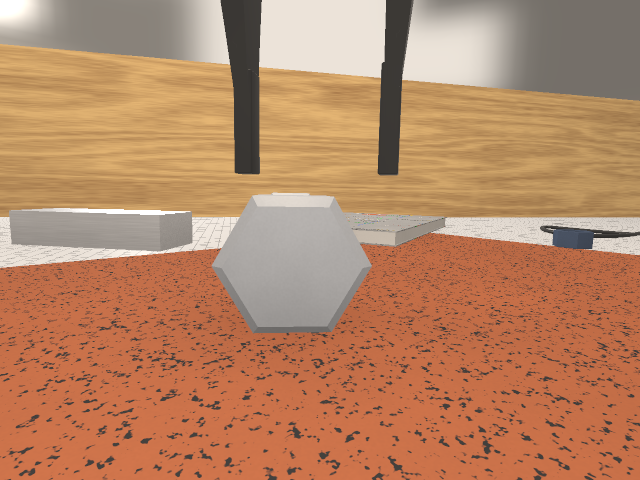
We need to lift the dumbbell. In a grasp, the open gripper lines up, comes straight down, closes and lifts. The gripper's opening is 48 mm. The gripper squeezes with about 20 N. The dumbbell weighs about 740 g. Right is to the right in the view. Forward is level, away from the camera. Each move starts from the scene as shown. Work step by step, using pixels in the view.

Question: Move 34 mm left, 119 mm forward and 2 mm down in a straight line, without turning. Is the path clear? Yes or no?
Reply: Path of the gripper's tip: (315, 174) to (267, 184)
Height above the table: 50 mm to 47 mm
Nothing is in the way.
Answer: Yes

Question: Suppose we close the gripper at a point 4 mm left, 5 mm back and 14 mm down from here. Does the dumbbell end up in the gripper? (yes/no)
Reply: Open fingertips: (244, 210) and (368, 214)
Their height above the table: 35 mm
Way in: clear.
The fingers overlap it by 6 mm from their tips.
They meet a corner or a slope.
That's too steep for friction to hold.
Answer: no

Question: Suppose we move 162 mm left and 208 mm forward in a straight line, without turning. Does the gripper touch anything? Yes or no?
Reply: Path of the gripper's tip: (315, 174) to (142, 181)
Height above the table: 50 mm to 50 mm
Nothing is in the way.
Answer: No
